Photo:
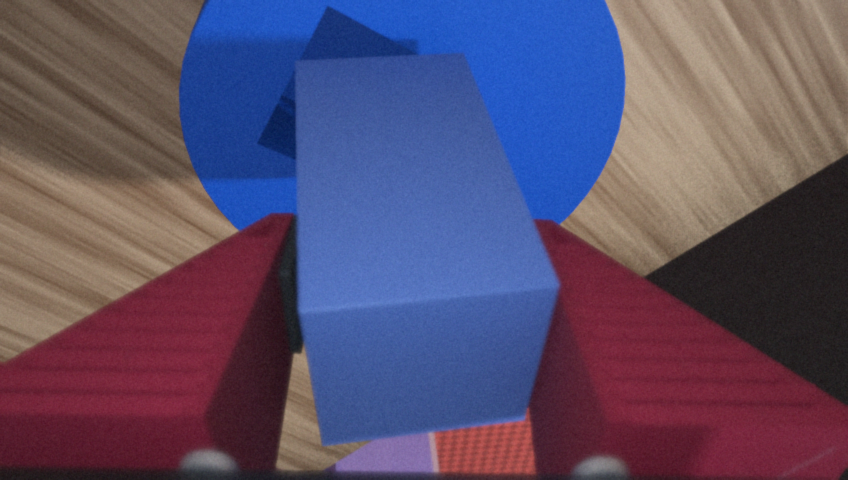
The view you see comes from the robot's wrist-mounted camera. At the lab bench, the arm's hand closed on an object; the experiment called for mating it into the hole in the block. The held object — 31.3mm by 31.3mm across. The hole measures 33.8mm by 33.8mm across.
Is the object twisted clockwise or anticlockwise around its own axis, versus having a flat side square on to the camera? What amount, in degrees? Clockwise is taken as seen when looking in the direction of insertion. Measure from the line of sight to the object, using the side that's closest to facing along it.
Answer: Clockwise, 8°
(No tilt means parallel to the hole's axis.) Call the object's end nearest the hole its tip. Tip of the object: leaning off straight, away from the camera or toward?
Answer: Toward
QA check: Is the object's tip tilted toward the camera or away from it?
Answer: The tip is tilted 2° toward the camera.
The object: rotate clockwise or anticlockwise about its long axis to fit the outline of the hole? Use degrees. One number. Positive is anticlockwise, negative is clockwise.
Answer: -31
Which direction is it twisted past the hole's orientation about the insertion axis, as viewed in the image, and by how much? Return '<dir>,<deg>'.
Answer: counterclockwise,31
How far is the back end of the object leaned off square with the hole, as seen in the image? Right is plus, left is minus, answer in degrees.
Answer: 3°
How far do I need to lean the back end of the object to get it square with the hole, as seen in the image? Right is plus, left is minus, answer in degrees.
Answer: -3°
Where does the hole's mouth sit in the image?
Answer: (365, 115)
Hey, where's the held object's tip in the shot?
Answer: (382, 127)
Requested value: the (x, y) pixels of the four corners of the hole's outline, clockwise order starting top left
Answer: (327, 5), (477, 86), (394, 201), (256, 143)
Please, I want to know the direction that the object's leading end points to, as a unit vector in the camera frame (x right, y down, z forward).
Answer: [-0.16, -0.69, 0.71]
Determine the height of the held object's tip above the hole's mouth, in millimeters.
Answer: 5.4 mm
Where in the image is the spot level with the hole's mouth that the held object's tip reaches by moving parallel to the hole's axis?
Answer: (381, 114)
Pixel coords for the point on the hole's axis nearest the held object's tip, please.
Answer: (366, 129)
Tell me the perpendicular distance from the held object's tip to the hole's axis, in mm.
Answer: 3.3 mm
